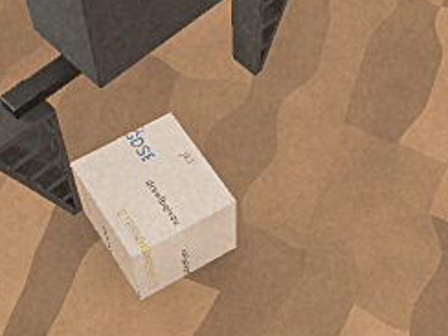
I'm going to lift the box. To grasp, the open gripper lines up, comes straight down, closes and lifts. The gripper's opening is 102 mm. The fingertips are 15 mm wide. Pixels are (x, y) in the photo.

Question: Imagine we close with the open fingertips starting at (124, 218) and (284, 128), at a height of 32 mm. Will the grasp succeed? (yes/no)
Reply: no
